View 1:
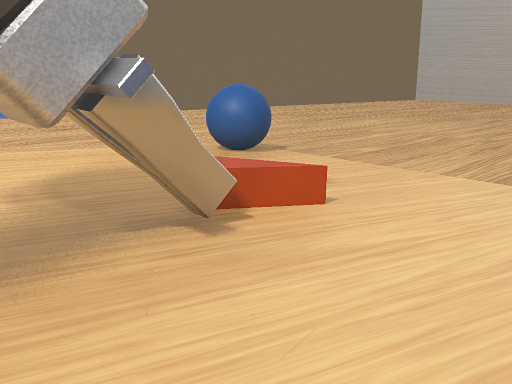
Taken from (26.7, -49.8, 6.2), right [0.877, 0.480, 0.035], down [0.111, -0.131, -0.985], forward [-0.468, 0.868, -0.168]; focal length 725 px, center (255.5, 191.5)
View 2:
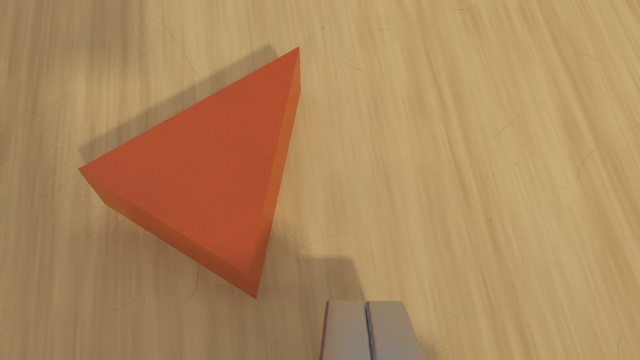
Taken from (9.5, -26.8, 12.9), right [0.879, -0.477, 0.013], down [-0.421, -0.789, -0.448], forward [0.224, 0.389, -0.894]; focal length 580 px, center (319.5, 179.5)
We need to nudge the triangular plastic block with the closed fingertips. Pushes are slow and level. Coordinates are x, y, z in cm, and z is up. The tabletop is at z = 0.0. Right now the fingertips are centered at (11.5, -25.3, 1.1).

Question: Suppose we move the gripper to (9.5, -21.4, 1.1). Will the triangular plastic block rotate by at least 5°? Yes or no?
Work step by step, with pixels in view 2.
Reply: The push goes from (363, 342) to (191, 228).
In view 2, it goes mostly left.
The center of mass is at (217, 174).
The push's line passes below the center of mass.
Pushing left, below the center of mass, turns it clockwise.
Answer: Yes
